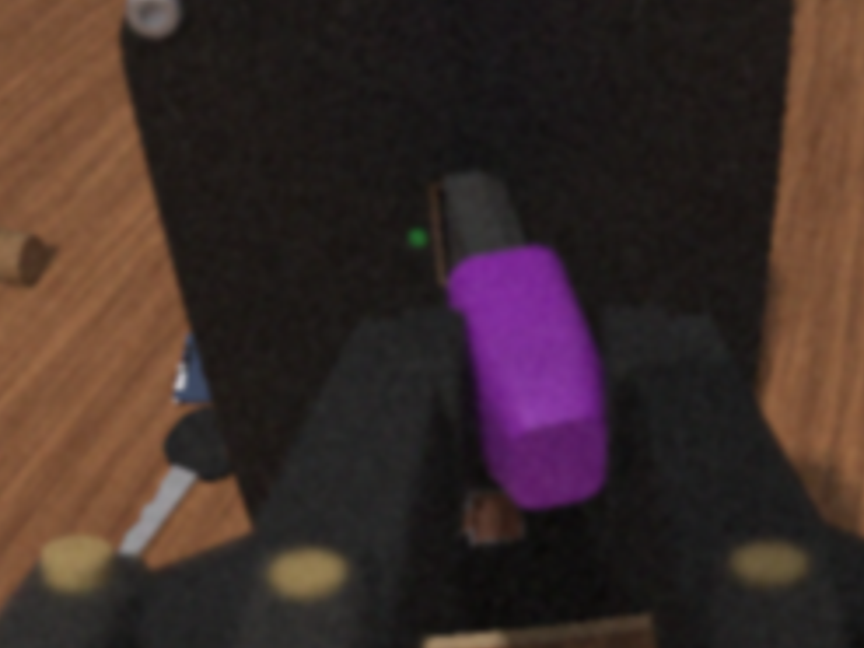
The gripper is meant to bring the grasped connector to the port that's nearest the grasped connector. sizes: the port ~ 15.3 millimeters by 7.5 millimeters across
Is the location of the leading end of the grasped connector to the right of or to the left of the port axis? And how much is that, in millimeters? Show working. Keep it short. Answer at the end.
Tip at [475, 218], port at [469, 232]
Gap along the axis ≈ 1.8 mm
Pushed straight in, it lands at [474, 209]
Its miss has a component of 6.9 px to the right
Scale that way ≈ 8.03 px/mm
Offset = 6.9 / 8.03 = 0.9 mm
So: 0.9 mm right
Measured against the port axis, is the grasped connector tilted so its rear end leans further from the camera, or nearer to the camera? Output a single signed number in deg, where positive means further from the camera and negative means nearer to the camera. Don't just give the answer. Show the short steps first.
If it were straight, the grasped connector would be seen about 40° from end-on
It's seen about 41° from end-on
Its rear end leans 41 - 40 = 1° further from the camera, so its tip points nearer to the camera
So: 1
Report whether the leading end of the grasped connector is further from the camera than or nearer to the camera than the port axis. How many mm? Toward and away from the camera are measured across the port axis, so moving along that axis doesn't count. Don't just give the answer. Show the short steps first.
Tip at [475, 218], port at [469, 232]
Gap along the axis ≈ 1.8 mm
Pushed straight in, it lands at [474, 209]
Its miss has a component of 22.5 px nearer to the camera
Scale that way ≈ 6.16 px/mm
Offset = 22.5 / 6.16 = 3.7 mm
So: 3.7 mm nearer
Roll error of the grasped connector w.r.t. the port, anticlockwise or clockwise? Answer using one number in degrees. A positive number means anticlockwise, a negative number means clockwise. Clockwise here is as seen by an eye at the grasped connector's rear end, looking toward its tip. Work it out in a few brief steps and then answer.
Across its tip, its midline runs from [446, 223] to [503, 214]
Matched to the port, that would run from [446, 223] to [503, 213]
So it's rolled about 1° clockwise
So: -1
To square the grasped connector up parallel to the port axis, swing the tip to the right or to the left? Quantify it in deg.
7° right
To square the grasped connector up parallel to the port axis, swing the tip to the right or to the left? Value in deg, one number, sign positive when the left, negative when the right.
-7
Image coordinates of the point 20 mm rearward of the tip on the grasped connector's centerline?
[512, 330]
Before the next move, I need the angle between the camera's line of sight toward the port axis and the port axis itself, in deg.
40
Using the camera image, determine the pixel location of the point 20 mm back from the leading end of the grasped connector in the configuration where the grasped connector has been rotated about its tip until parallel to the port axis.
[489, 332]
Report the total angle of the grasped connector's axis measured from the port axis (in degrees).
7
